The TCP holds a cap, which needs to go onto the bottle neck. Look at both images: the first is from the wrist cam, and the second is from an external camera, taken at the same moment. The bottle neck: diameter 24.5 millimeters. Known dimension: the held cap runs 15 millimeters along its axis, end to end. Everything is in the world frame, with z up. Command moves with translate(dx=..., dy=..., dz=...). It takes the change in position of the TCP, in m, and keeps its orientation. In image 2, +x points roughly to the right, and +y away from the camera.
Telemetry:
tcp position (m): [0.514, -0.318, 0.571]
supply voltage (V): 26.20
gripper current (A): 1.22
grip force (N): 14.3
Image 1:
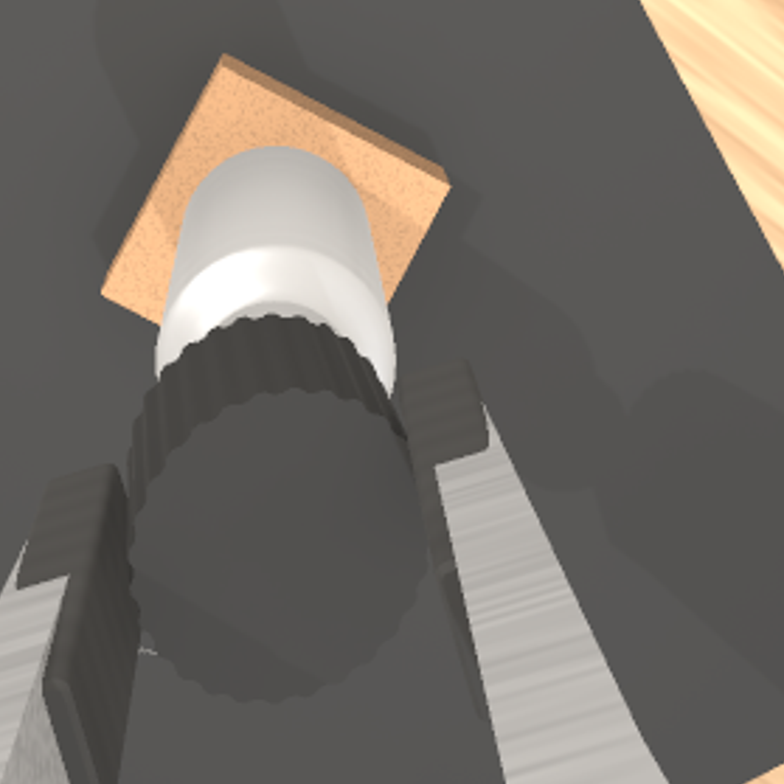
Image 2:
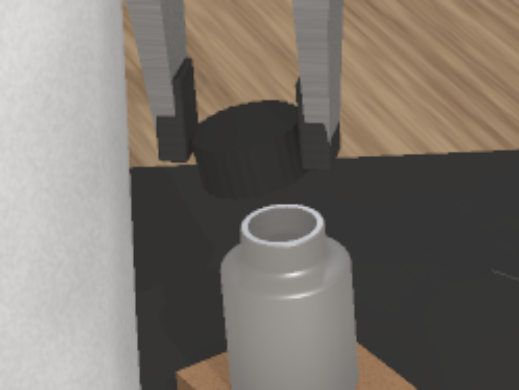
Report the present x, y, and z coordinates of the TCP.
[0.514, -0.318, 0.571]
